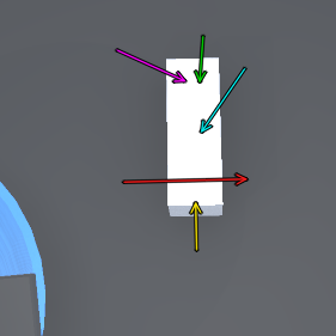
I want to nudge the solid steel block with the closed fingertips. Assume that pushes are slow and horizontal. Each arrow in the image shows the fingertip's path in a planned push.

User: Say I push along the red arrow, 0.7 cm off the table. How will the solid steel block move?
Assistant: It slides, and turns counterclockwise by about 55° (seen from above).
